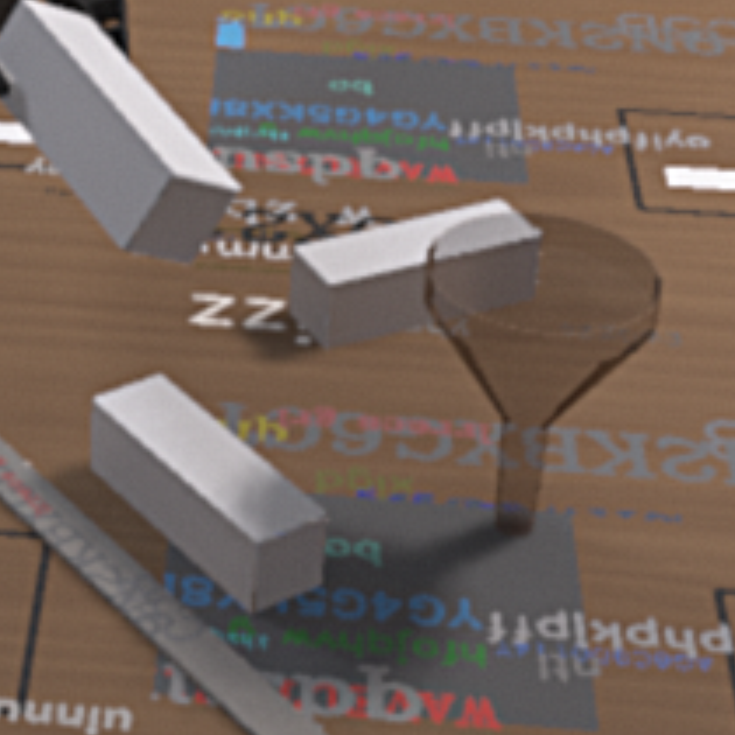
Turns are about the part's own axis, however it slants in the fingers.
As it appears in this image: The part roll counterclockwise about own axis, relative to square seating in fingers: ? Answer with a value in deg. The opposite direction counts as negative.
-28
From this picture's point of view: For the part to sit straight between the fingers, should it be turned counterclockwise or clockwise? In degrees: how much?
counterclockwise, 28°
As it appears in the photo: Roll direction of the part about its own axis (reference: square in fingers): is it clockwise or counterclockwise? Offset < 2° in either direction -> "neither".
clockwise
